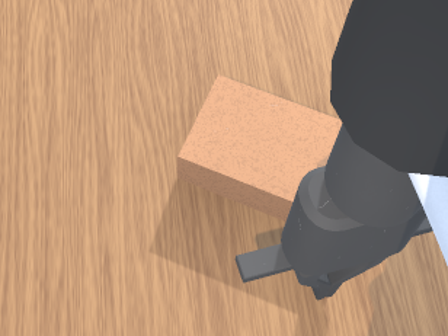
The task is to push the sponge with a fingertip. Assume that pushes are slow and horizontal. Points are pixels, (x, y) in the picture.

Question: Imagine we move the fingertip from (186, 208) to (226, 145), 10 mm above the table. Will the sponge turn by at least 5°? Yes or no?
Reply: Yes
